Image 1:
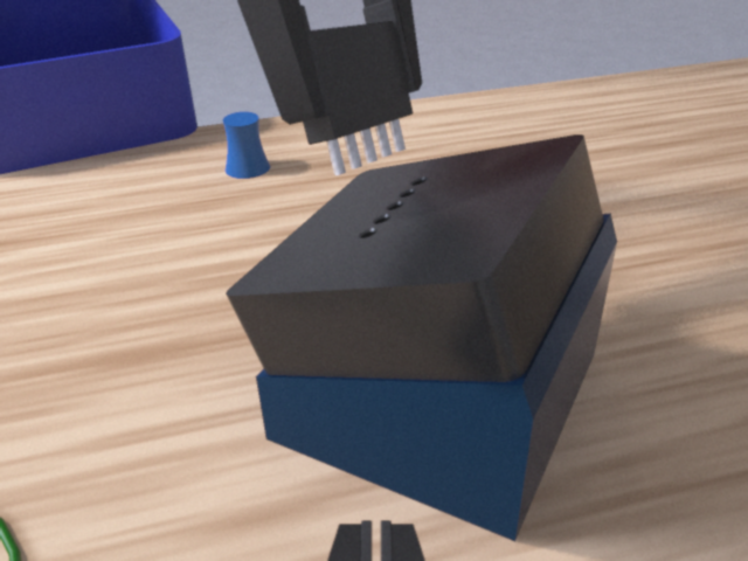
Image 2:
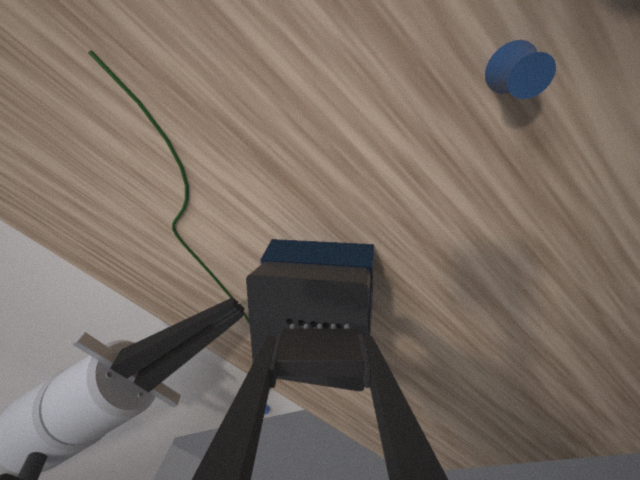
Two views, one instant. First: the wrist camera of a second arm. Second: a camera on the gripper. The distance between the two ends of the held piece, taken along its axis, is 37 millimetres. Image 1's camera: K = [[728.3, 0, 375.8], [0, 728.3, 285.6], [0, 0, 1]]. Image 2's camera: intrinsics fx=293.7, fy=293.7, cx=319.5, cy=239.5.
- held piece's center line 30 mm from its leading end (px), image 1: [346, 54]
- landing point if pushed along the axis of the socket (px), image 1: [386, 197]
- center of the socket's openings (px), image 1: [394, 206]
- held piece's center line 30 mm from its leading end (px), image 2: [319, 359]
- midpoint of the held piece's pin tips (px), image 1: [372, 161]
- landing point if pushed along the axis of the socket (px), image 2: [323, 316]
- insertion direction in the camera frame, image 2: [0.21, -0.26, 0.94]
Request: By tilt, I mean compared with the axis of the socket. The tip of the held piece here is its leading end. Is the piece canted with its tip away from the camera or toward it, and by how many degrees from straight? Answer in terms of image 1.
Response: Tip toward the camera, 10°
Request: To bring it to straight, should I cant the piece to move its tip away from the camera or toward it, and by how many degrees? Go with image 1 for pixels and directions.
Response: Tip away from the camera, 10°
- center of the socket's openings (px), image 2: [313, 324]
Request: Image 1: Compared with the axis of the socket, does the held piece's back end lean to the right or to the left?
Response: right
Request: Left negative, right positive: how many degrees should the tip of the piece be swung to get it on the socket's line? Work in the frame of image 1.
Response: 7°
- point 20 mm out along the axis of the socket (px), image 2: [305, 343]
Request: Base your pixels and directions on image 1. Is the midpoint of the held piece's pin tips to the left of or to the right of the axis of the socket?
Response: left
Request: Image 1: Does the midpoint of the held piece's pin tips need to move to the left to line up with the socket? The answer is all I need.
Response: no
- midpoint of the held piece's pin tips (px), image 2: [319, 326]
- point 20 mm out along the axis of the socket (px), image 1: [370, 139]
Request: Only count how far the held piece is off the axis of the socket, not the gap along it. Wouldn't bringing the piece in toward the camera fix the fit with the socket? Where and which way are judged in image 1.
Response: Yes
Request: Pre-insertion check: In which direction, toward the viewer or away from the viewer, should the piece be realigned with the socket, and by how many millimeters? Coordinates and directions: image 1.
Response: Toward the viewer, 9.5 mm
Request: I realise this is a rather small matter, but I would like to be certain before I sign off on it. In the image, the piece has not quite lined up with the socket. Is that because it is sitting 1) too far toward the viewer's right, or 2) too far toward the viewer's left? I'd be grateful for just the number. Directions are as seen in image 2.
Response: 1
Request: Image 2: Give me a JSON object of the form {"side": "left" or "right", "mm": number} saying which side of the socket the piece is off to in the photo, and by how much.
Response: {"side": "right", "mm": 4.0}
